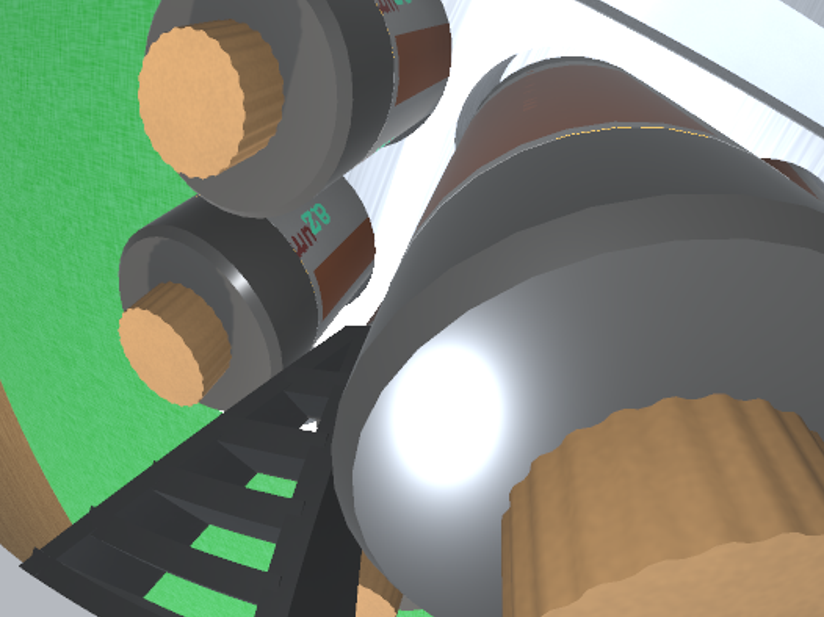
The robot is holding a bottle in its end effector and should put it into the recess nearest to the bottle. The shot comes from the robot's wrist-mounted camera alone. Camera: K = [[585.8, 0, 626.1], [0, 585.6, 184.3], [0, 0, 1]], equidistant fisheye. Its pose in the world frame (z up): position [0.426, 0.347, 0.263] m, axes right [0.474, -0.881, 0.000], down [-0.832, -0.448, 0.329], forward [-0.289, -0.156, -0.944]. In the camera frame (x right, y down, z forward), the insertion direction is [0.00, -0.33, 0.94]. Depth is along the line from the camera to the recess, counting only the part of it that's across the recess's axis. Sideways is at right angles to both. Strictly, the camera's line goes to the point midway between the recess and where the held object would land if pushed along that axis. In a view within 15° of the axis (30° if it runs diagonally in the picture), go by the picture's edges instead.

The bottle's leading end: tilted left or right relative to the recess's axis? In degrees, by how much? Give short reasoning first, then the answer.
Leading end at (570, 162)
50 mm back along its center line: (592, 244)
If it were straight, that would be at (541, 256)
The difference has a component of 43.3 px right
At about 6.37 px/mm, that's 43.3 / 6.37 = 6.8 mm
Its back end leans asin(6.8 / 50) = 8° that way, so its leading end points left
Answer: left, 8°

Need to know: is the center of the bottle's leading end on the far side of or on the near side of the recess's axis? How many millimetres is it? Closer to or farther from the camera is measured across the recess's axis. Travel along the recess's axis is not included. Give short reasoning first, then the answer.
Leading end at (570, 162), recess at (556, 152)
Gap along the axis ≈ 11.0 mm
Pushed straight in, it lands at (574, 150)
Its miss has a component of 7.9 px to the near side
Scale that way ≈ 3.75 px/mm
Offset = 7.9 / 3.75 = 2.1 mm
Answer: near side, 2.1 mm

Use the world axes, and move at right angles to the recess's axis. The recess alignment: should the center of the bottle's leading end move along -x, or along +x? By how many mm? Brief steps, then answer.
Move right ≈ -4.0 mm, along [0.13, -0.99, 0.00]
Move to the far side ≈ 2.1 mm, along [-0.99, -0.13, 0.00]
x: -4.0 × 0.13 + 2.1 × -0.99 = -2.6 mm
Answer: -x, 2.6 mm

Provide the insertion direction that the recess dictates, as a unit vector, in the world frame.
[0.00, 0.00, -1.00]

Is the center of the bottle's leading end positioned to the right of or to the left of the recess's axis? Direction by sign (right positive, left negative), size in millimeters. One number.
4.0

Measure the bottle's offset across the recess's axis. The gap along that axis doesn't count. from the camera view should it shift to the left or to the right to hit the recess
to the left

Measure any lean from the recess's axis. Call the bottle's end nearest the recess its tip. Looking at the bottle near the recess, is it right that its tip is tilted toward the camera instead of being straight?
No

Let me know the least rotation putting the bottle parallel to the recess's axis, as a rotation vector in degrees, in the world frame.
[-7, -6, 0]
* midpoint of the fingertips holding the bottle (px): (626, 345)
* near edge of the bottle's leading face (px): (603, 69)
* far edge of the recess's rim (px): (525, 242)
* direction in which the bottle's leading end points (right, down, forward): [-0.16, -0.29, 0.94]
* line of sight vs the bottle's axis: 15°
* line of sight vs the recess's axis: 17°
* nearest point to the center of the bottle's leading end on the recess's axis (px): (551, 165)
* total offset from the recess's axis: 4.5 mm
